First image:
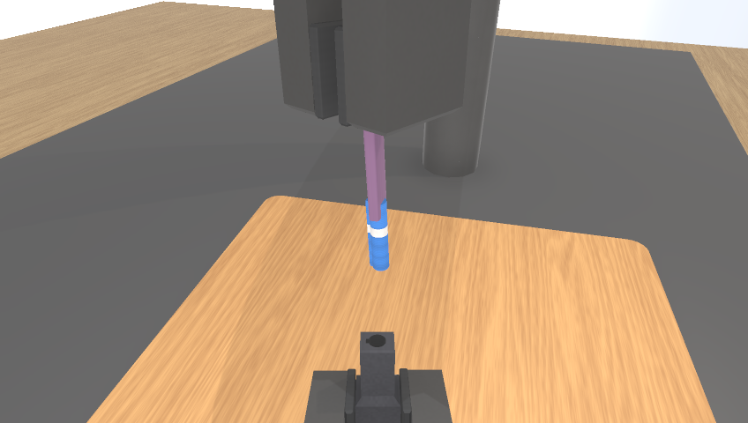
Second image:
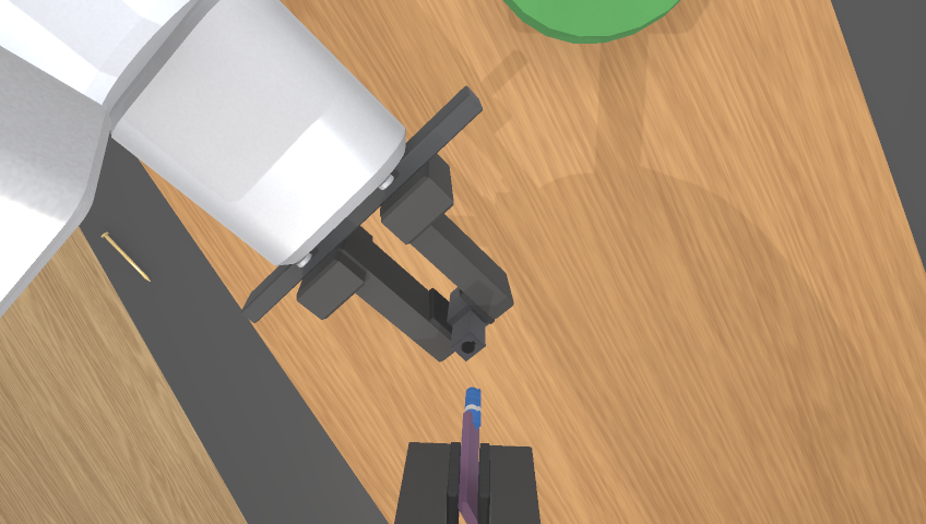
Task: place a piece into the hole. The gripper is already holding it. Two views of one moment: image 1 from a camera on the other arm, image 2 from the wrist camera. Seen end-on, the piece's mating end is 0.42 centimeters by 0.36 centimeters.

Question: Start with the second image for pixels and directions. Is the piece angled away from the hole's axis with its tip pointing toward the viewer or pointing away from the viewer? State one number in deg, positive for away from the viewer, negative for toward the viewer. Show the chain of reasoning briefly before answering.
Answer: If it were straight, the piece would be seen about 34° from end-on
It's seen about 31° from end-on
Its tail end leans 34 - 31 = 3° toward the viewer, so its tip points away from the viewer
Answer: +3

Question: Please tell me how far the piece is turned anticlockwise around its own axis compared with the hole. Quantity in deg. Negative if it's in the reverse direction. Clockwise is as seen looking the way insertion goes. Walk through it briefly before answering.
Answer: Across its tip, its midline runs from [465, 395] to [479, 389]
Matched to the hole, that would run from [466, 397] to [478, 388]
So it's rolled about 18° clockwise
Answer: -18

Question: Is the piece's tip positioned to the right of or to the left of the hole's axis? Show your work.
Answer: Tip at [472, 392], hole at [468, 347]
Gap along the axis ≈ 18.6 mm
Pushed straight in, it lands at [473, 357]
Its miss has a component of 5.9 px to the right
Scale that way ≈ 3.33 px/mm
Offset = 5.9 / 3.33 = 1.8 mm
Answer: right

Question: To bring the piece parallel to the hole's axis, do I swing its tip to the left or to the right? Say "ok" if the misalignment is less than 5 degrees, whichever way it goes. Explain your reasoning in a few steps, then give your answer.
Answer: Tip at [472, 392]
30 mm back along its center line: [469, 463]
If it were straight, that would be at [469, 470]
The difference has a component of 0.6 px to the left
At about 4.49 px/mm, that's 0.6 / 4.49 = 0.1 mm
Its tail end leans asin(0.1 / 30) = 0° that way
Answer: ok

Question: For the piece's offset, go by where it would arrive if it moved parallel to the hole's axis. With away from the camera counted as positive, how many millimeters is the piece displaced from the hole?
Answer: 3.2 mm

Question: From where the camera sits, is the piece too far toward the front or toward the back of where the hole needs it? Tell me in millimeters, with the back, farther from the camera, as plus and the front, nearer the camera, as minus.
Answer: +3.2 mm
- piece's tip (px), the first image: [381, 266]
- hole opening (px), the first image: [377, 340]
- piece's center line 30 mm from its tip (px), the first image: [374, 137]
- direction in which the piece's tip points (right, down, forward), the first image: [0.05, 0.85, 0.53]
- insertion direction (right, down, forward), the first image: [0.01, 0.87, 0.49]
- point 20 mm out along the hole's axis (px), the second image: [466, 385]
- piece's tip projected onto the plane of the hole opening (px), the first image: [381, 330]
